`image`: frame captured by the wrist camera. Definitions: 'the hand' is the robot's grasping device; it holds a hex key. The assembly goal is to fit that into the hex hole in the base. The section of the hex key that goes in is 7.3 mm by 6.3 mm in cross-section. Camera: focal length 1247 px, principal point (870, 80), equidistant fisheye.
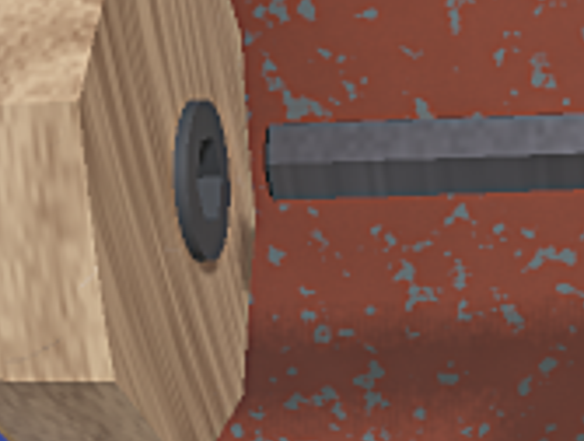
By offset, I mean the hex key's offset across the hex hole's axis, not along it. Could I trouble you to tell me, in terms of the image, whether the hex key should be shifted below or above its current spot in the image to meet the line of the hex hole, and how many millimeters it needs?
Below, 1.4 mm

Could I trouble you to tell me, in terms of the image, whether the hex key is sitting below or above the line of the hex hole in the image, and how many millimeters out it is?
Above, 1.4 mm

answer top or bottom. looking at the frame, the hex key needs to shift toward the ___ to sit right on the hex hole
bottom
